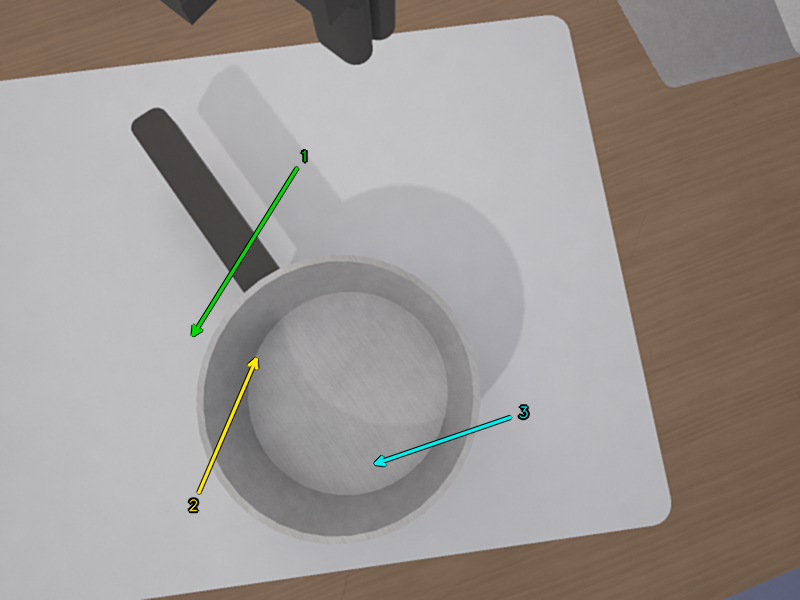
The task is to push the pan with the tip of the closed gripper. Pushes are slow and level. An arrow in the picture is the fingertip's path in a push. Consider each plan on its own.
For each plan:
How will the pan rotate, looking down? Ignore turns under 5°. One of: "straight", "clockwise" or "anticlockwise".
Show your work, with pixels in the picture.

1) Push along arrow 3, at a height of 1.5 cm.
Center of mass: (336, 377)
Path: (510, 417) to (375, 463)
Looking along the push, its line passes 5.2 cm left of the center of mass.
Pushing on the left turns it clockwise.
Answer: clockwise

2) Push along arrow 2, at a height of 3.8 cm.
Center of mass: (336, 377)
Path: (198, 492) to (256, 359)
Looking along the push, its line passes 4.0 cm left of the center of mass.
Pushing on the left turns it clockwise.
Answer: clockwise
